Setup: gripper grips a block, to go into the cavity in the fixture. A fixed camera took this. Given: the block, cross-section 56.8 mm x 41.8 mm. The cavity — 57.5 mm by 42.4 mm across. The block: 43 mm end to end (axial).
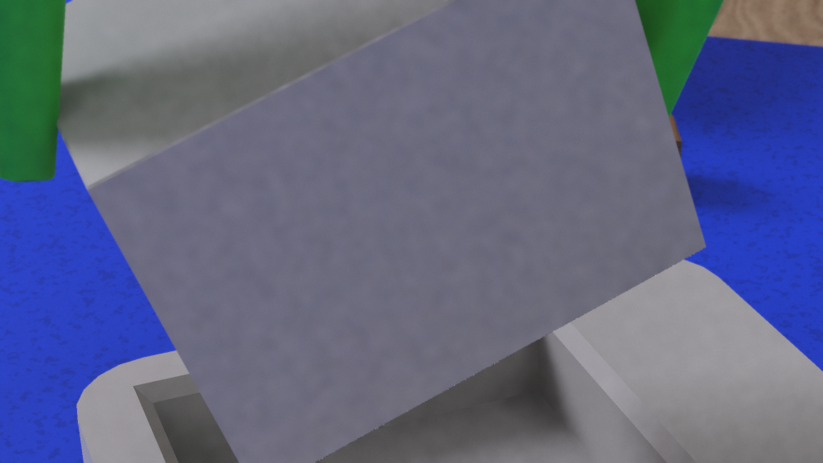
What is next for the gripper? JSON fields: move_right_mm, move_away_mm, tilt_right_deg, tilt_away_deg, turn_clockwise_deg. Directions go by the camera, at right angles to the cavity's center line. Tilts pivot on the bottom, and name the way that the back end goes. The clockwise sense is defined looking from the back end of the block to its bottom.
{"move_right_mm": -1.6, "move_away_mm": 3.4, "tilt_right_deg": 18, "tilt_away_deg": 8, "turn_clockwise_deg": 0}
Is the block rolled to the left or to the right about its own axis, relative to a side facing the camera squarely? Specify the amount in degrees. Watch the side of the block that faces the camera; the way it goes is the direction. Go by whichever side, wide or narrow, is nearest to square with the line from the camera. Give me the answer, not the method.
Right, 9 degrees
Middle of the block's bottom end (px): [416, 279]
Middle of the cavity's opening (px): [407, 428]
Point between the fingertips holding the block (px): [348, 152]
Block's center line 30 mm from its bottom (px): [330, 76]
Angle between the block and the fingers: 26 degrees
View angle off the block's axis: 54 degrees
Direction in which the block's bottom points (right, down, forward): [0.32, 0.76, 0.57]
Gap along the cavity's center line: 24.2 mm
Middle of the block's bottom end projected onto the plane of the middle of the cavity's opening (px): [419, 443]
